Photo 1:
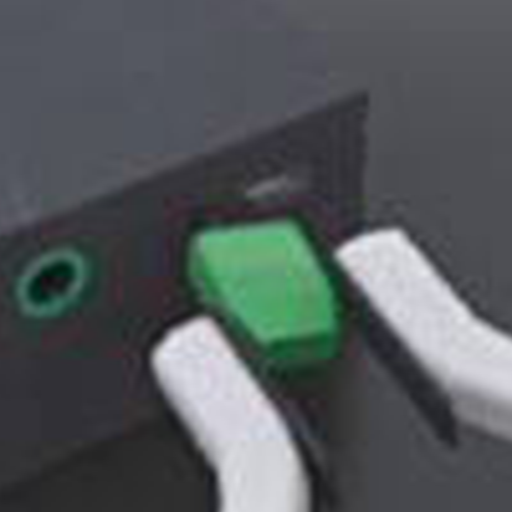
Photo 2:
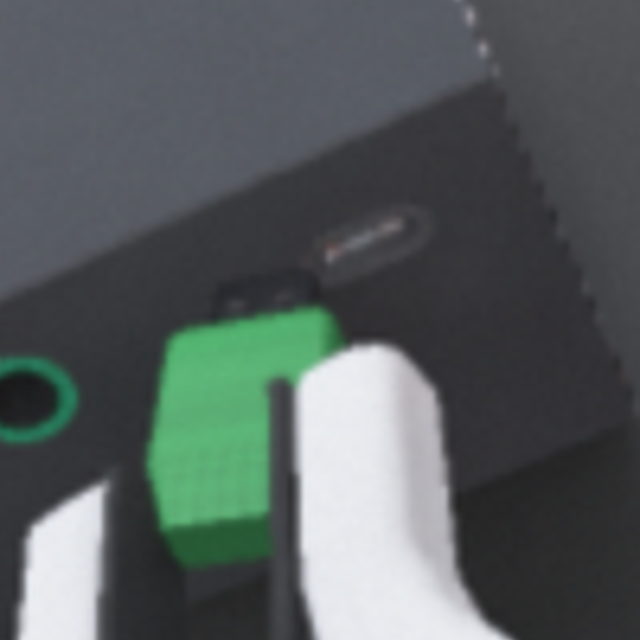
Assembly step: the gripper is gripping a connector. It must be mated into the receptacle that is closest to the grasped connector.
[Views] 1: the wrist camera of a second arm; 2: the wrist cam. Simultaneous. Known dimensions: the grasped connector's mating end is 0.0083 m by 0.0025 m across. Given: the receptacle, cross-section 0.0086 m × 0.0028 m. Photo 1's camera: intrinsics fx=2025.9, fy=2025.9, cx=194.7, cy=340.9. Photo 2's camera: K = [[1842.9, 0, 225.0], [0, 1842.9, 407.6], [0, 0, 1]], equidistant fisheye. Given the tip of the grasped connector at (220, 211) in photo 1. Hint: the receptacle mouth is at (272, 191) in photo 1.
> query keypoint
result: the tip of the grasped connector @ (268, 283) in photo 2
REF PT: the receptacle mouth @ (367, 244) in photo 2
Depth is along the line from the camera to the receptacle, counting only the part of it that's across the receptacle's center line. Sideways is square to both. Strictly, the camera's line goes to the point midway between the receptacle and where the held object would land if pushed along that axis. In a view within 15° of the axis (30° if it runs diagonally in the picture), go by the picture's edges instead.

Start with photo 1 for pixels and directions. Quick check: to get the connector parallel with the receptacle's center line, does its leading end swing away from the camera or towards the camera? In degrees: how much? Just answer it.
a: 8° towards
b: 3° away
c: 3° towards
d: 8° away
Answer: a
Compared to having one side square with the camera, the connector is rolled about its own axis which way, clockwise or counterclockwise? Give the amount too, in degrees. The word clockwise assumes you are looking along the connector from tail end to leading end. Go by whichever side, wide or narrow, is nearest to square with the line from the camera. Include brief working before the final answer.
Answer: Across its leading end, its midline runs from (188, 215) to (252, 207)
Square to the camera, that would run from (190, 228) to (250, 194)
So it's rolled about 28° clockwise
=> 28° clockwise
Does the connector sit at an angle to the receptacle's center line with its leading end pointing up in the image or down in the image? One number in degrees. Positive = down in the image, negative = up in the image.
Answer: -11
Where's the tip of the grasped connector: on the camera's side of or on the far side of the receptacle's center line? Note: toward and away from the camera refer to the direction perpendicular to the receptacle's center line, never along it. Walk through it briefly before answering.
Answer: Photo 1: leading end at (220, 211), receptacle at (272, 191)
Photo 2: leading end at (268, 283), receptacle at (367, 244)
Let g be the gap along the axis, d the offset away from photo 1's camera, and s the offset downward in photo 1
s ≈ 6.0 mm
In photo 1 it looks -2.8 mm out along the axis: 0.77 g + 0.64 d - 0.01 s = -2.8
In photo 2 it looks -8.2 mm across the axis (right is positive): 0.69 d - 0.72 s = -8.2
Solving: g = 1.1 mm, d = -5.6 mm
=> Camera's side
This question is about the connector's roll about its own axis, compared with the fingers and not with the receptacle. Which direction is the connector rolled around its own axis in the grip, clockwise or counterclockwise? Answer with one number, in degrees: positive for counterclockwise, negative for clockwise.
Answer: -19
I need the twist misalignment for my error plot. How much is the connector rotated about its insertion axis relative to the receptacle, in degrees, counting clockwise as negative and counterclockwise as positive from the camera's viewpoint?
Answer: -7°
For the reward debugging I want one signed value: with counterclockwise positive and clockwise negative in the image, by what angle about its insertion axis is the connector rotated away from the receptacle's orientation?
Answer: -7°
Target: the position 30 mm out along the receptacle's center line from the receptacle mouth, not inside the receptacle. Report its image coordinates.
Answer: (421, 332)
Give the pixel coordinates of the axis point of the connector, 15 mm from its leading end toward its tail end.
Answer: (264, 289)
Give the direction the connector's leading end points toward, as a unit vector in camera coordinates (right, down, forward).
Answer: [-0.32, -0.64, 0.70]
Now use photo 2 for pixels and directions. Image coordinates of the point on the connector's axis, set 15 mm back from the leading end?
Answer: (250, 425)
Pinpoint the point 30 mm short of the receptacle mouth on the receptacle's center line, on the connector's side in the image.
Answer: (445, 514)
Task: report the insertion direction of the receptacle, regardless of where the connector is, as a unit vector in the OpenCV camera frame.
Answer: [-0.11, -0.65, 0.75]
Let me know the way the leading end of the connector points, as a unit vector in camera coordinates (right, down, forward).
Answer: [0.10, -0.72, 0.68]
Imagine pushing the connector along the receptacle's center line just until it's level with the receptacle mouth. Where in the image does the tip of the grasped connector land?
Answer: (266, 275)
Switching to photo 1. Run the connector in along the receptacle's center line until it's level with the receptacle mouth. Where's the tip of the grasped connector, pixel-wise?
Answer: (215, 206)
